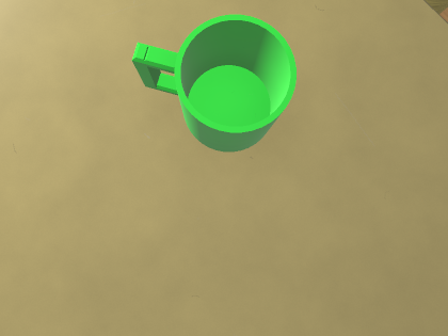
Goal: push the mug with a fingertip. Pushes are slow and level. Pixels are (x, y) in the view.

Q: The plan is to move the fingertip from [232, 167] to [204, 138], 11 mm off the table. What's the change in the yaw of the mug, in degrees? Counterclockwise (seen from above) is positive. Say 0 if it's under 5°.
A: -23
